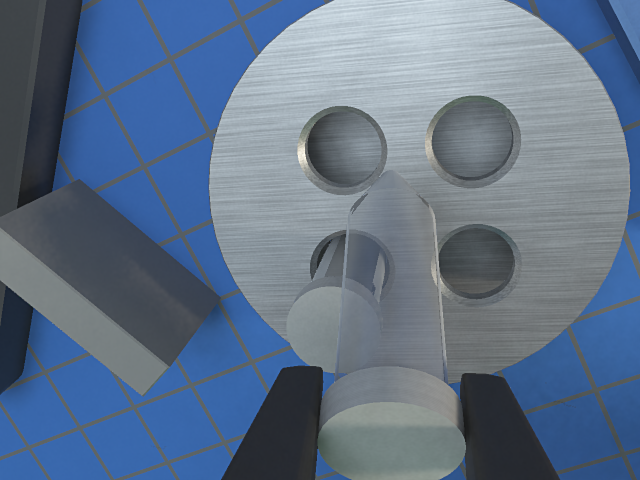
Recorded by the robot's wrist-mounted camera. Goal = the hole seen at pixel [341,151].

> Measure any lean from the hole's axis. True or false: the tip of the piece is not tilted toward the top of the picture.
False
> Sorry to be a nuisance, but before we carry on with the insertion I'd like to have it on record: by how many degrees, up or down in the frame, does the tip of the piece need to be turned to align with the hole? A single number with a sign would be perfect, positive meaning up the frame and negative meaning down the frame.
-21°
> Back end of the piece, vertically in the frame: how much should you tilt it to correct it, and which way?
21°, up
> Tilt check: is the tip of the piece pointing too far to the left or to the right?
left
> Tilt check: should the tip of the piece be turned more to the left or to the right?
right
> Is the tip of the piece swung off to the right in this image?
No.
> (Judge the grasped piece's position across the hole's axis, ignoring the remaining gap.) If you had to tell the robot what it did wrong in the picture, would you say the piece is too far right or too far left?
I'd say it's too far right.
